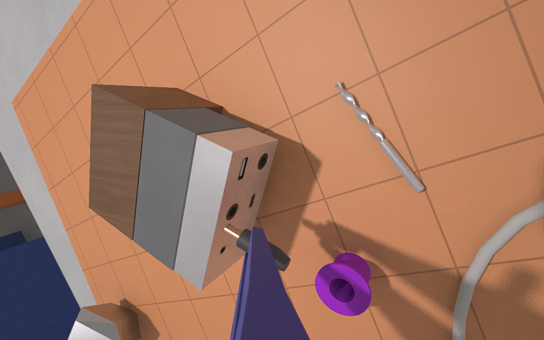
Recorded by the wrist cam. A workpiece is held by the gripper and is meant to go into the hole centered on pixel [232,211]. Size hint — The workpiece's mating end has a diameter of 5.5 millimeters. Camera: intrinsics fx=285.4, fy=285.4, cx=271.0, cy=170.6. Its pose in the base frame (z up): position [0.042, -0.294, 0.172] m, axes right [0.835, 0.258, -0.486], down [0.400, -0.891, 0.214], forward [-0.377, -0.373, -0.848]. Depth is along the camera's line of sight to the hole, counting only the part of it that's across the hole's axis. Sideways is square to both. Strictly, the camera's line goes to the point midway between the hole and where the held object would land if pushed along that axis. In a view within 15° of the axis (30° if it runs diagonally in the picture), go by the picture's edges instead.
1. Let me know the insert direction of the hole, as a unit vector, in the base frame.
[-1.00, 0.00, 0.00]
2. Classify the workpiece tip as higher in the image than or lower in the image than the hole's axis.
Lower
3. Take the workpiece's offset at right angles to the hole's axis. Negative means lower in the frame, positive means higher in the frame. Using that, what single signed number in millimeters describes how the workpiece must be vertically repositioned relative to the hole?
+9 mm
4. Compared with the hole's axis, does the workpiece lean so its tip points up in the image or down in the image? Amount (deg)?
0.0°
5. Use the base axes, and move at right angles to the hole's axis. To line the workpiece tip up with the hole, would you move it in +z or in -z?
-z
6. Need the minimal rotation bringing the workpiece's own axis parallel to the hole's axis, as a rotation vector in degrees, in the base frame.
[0, 0, 0]
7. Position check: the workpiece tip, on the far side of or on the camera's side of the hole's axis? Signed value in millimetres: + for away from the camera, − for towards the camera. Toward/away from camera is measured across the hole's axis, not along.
-3
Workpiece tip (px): [225, 227]
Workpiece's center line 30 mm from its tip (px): [273, 256]
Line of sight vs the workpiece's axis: 65.3°
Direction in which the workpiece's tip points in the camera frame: [-0.84, -0.40, 0.38]
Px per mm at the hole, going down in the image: 1.8
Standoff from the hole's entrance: 3 mm
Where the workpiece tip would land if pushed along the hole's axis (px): [221, 224]
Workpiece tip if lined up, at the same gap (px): [236, 214]
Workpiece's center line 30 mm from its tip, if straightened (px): [273, 256]
